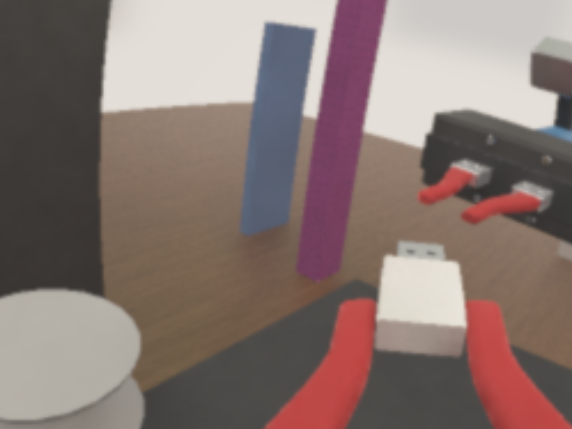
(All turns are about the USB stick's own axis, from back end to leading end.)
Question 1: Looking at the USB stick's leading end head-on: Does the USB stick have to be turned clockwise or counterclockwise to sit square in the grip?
Clockwise
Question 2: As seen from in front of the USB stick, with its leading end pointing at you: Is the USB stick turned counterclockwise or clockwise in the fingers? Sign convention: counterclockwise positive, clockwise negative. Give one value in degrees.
6
